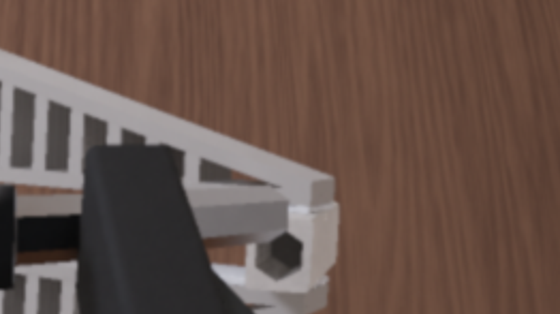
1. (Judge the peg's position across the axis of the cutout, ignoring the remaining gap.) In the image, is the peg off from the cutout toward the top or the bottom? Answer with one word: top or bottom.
top
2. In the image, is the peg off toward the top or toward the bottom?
Top
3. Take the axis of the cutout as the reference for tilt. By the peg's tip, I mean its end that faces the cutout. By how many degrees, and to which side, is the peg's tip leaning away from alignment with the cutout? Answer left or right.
28 degrees, right
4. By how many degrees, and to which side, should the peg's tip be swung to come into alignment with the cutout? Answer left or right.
28 degrees, left
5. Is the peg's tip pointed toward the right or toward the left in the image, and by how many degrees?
Toward the right, 28°
